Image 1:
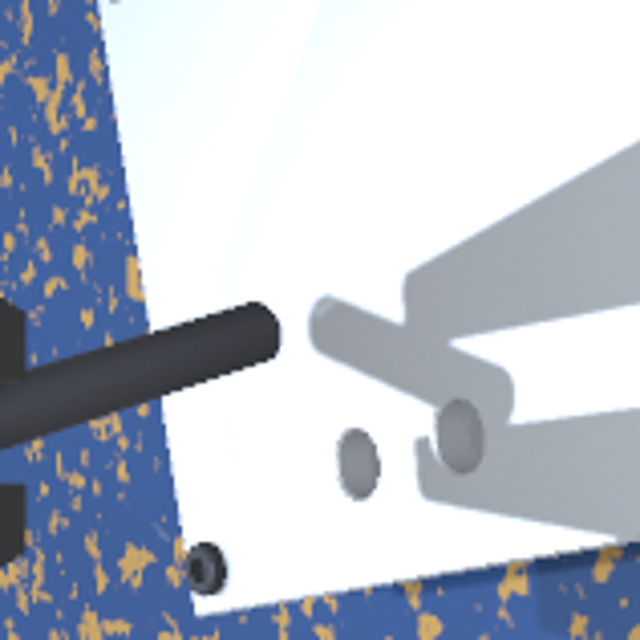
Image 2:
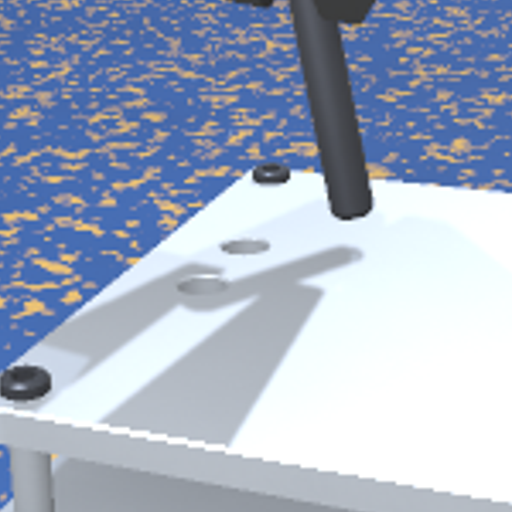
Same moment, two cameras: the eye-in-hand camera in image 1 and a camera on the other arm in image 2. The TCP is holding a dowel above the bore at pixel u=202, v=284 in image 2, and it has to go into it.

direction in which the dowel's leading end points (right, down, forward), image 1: [0.75, -0.29, 0.60]
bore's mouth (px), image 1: (456, 436)
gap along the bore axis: 5 mm
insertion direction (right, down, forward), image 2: [0.03, 0.94, 0.33]
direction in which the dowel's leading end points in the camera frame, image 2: [0.21, 0.96, 0.21]
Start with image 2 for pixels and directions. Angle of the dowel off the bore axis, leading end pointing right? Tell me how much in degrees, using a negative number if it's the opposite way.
11
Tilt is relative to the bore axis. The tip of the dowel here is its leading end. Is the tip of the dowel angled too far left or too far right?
Too far right
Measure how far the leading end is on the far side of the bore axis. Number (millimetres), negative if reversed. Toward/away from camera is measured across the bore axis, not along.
14
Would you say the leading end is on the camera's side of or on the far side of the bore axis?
far side
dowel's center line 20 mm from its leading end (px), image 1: (110, 379)
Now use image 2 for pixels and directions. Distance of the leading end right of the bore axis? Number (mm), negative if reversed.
22
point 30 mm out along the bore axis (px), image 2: (195, 80)
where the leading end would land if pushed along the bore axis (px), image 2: (353, 247)
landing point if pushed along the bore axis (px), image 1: (307, 327)
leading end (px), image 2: (353, 215)
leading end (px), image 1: (268, 328)
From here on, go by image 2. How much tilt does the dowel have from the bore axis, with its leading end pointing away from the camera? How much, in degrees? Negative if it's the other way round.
-7
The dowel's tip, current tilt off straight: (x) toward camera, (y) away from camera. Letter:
x
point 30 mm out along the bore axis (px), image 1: (197, 462)
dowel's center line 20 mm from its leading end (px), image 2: (328, 85)
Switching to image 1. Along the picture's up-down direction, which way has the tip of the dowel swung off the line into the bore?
Upward
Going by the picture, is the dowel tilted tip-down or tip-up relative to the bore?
tip-up
